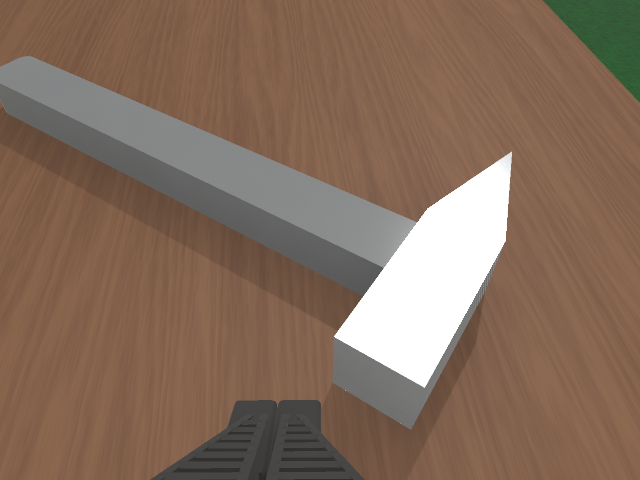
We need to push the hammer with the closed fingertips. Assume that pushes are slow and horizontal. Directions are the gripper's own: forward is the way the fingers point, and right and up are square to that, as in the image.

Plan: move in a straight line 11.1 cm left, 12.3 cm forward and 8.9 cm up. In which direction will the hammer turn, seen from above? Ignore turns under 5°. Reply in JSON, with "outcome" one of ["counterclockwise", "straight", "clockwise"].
{"outcome": "clockwise"}

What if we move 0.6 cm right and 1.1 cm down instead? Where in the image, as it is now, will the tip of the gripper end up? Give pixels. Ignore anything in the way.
(305, 458)

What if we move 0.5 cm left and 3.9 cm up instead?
(251, 250)
